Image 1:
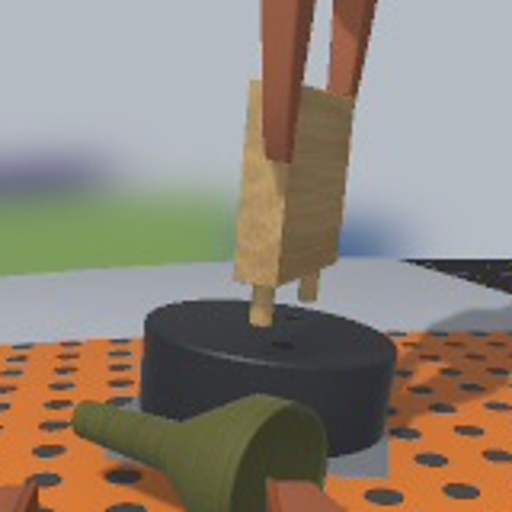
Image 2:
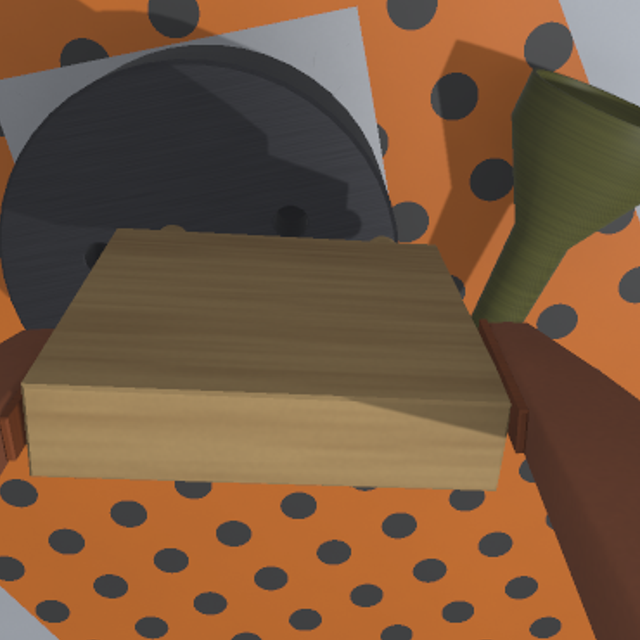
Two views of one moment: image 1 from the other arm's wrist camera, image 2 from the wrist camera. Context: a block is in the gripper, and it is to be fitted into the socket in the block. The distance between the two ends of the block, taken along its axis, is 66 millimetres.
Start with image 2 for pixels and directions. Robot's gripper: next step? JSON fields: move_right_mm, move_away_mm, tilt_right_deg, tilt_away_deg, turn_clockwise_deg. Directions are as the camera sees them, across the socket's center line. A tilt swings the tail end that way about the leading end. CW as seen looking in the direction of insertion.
{"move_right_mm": -15.8, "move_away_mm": 7.2, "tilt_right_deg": -1, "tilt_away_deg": 0, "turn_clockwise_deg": -15}
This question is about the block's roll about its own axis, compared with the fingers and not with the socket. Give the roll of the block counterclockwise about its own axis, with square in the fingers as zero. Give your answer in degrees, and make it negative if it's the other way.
-5
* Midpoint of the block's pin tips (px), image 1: (285, 312)
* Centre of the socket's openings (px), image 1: (289, 330)
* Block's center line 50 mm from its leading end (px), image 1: (302, 143)
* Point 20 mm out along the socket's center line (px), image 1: (297, 269)
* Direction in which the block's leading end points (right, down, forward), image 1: [-0.08, 0.91, 0.41]
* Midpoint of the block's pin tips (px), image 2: (278, 244)
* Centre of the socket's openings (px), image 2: (195, 240)
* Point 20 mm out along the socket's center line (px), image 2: (180, 277)
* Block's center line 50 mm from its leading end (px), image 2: (272, 373)
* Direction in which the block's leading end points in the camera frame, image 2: [-0.04, -0.40, 0.92]
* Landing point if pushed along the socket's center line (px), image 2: (280, 229)
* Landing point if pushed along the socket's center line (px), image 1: (281, 342)
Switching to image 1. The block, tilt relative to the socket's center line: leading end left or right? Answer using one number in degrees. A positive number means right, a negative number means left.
1
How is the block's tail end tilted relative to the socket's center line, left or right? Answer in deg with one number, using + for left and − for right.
1
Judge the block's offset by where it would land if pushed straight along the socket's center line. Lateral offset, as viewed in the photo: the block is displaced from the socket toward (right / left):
Left
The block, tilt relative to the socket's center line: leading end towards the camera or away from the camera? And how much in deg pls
Away, 1°
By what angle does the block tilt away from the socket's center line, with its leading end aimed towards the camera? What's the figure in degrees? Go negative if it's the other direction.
-1
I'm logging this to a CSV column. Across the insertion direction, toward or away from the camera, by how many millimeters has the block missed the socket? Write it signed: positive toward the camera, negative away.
17.3
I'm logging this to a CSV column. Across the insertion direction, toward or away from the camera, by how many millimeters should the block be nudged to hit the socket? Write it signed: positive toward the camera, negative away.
-17.3
